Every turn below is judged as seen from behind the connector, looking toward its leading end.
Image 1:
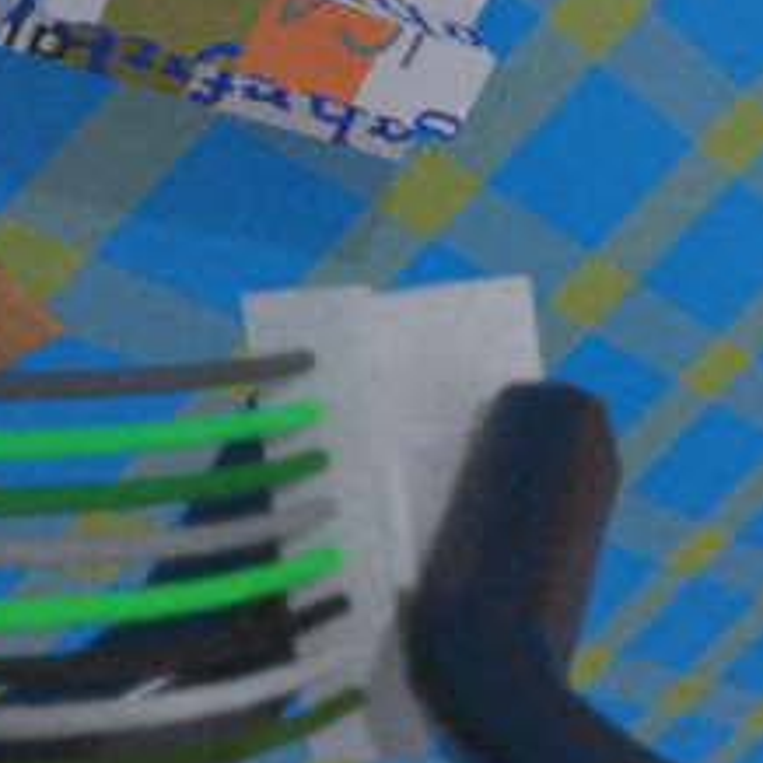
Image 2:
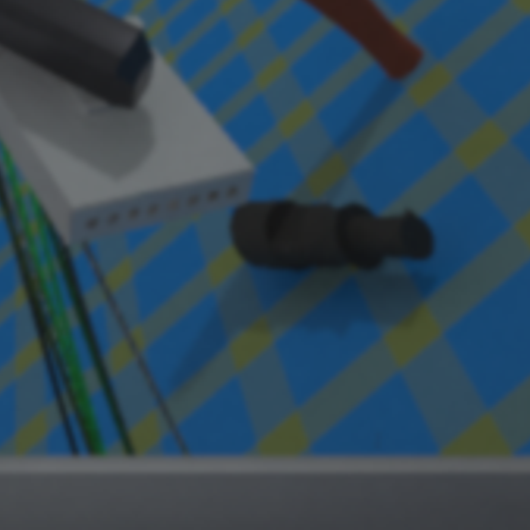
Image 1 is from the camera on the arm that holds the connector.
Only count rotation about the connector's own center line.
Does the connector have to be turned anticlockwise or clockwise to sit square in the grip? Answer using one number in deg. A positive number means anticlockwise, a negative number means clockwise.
-5
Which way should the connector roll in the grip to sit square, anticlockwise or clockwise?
Clockwise
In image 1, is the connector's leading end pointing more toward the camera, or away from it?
Away
